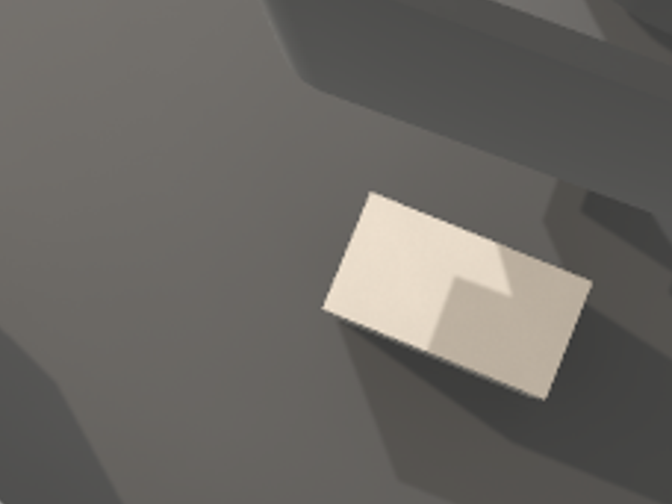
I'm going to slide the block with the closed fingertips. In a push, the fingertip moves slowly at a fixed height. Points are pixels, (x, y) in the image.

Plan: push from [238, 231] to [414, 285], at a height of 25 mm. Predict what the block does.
It slides along with almost no turn.
